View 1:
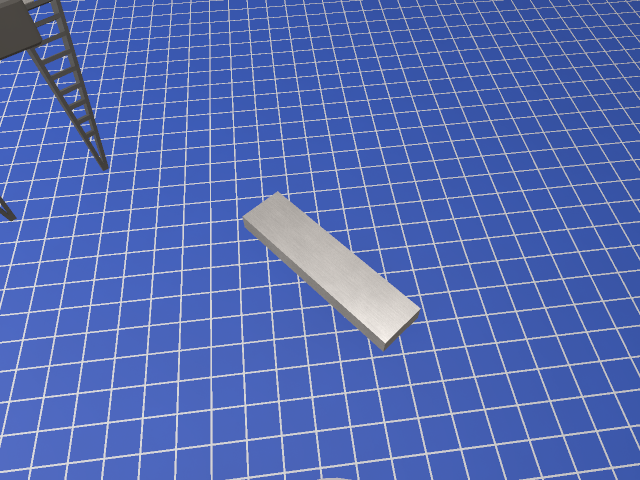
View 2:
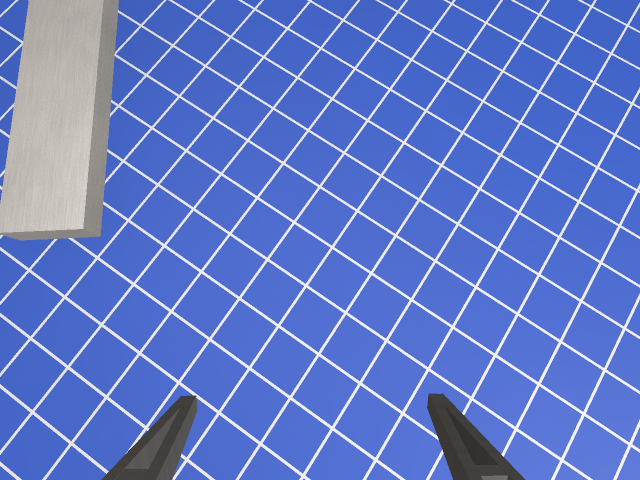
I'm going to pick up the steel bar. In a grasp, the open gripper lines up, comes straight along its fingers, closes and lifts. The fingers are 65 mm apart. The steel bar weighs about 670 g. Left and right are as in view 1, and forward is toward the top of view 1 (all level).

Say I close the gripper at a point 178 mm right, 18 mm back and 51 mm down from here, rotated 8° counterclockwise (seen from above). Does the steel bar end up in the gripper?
No.
